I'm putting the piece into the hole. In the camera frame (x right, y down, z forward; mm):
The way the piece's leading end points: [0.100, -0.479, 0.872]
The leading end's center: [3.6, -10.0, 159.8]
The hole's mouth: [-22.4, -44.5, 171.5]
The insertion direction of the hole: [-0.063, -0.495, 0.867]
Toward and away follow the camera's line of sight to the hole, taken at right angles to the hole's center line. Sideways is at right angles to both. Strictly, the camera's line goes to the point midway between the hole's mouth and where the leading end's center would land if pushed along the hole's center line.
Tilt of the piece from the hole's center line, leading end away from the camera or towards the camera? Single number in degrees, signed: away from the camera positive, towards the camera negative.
+1.0

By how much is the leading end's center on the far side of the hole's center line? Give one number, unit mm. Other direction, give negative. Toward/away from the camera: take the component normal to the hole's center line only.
+24.3

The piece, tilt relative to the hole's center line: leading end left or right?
Right

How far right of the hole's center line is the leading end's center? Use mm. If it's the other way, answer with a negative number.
+24.1
